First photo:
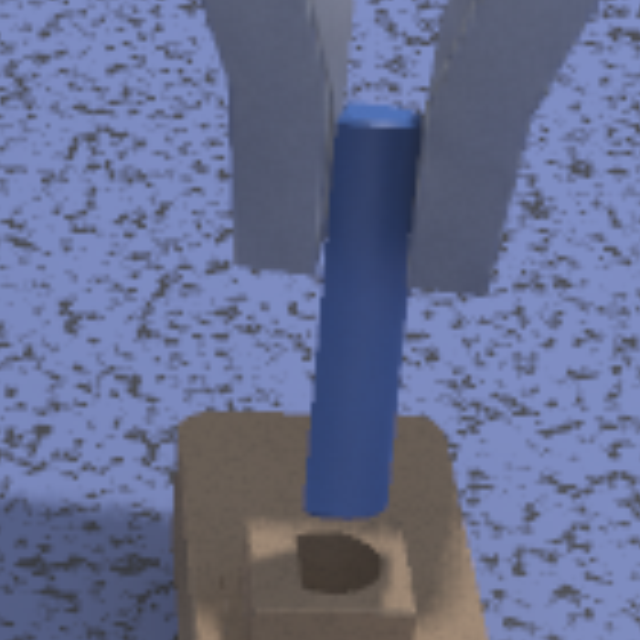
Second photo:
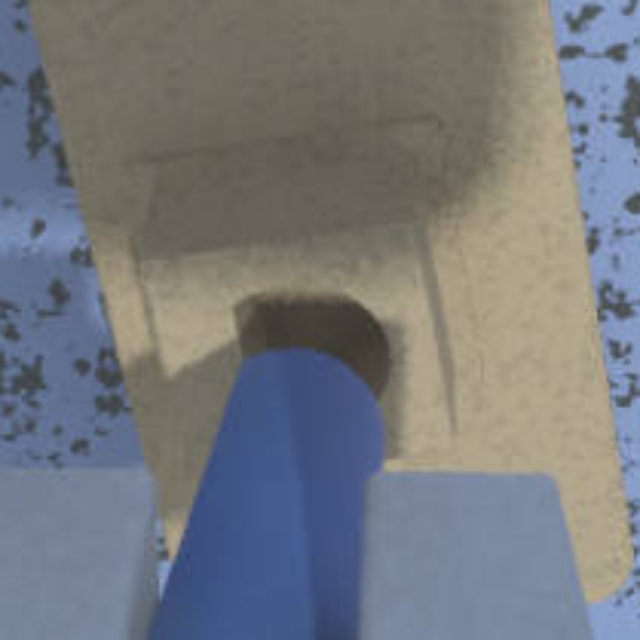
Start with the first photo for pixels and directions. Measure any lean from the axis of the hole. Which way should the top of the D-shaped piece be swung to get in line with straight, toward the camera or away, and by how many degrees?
Toward the camera, 18°
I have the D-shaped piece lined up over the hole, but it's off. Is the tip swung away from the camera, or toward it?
Toward the camera.
